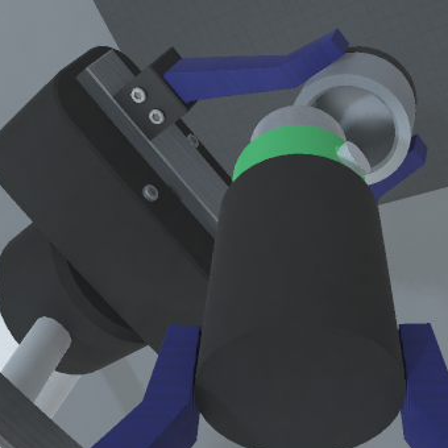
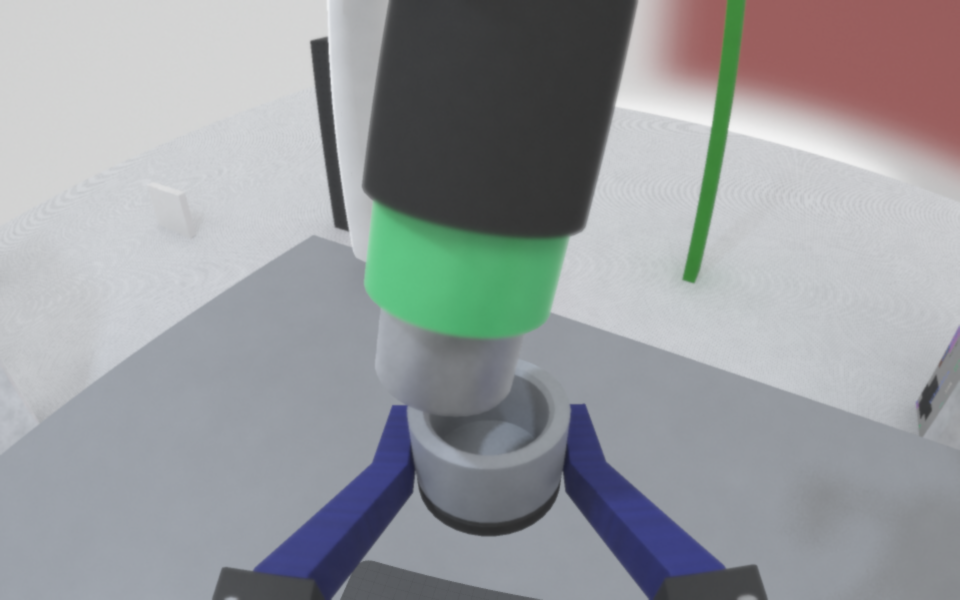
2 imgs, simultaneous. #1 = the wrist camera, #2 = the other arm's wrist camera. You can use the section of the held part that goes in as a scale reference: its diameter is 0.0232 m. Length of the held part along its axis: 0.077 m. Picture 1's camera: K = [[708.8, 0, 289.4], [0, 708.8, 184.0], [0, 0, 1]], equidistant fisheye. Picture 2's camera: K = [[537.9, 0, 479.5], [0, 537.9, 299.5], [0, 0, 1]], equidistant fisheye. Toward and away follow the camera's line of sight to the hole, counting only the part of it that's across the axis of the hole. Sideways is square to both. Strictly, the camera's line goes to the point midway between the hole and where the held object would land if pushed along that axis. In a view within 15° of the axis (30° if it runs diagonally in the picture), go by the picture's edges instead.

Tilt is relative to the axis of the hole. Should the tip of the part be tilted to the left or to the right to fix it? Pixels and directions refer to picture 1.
The tip should be tilted to the right.

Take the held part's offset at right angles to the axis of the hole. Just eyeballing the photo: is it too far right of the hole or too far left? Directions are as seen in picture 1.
It's too far left.

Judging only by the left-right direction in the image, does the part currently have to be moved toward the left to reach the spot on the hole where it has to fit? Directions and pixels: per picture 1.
No

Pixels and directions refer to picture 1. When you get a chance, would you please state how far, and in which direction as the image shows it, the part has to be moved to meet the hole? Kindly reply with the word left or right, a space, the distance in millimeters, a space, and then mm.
right 10.1 mm
